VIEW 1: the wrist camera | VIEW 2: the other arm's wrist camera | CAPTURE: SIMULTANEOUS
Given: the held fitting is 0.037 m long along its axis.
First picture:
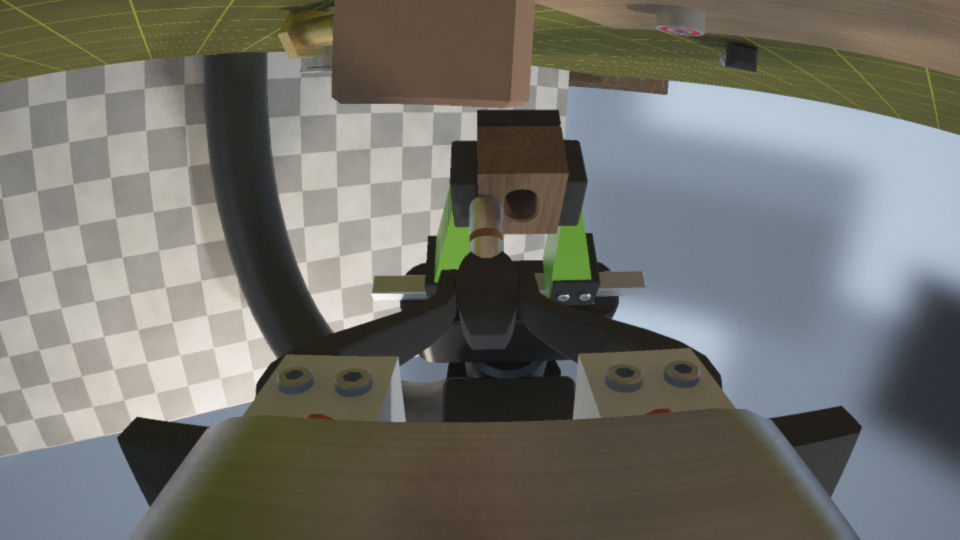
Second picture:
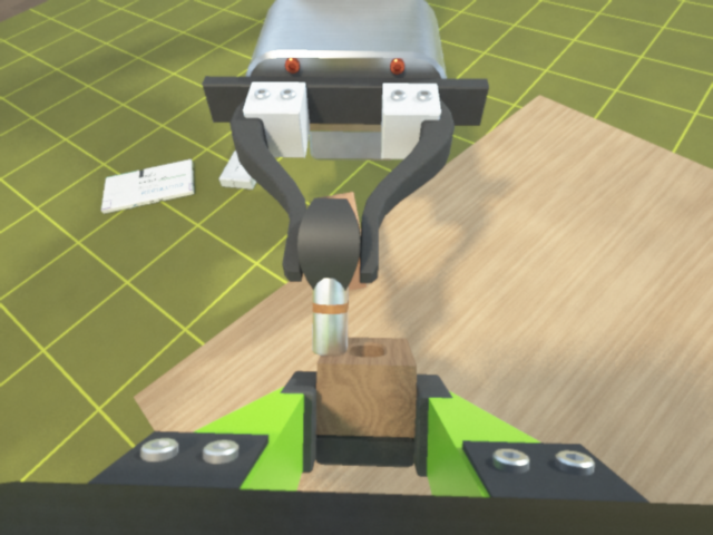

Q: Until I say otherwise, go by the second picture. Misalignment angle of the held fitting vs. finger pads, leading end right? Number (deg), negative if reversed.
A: 0

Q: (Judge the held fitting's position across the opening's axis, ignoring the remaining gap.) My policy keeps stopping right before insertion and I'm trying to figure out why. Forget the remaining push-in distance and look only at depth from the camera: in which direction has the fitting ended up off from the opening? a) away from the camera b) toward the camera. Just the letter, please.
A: b

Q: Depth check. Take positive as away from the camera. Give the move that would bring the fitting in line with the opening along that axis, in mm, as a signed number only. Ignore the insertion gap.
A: +0.9

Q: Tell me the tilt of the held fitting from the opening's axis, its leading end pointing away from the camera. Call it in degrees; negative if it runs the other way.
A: 0

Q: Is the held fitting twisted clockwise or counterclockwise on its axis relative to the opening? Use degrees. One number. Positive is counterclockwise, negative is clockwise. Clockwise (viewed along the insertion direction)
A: 0
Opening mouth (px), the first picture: (520, 206)
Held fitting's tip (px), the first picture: (485, 210)
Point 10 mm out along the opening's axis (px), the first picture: (522, 238)
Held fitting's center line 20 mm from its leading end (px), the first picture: (487, 277)
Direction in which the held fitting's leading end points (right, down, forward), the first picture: [-0.01, -0.88, 0.47]
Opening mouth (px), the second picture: (367, 349)
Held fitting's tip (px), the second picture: (330, 349)
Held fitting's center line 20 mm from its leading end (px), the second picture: (331, 268)
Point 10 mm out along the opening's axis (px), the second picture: (367, 309)
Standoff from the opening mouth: 0.2 mm
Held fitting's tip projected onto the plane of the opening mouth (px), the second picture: (330, 349)
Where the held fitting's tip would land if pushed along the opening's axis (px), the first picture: (485, 210)
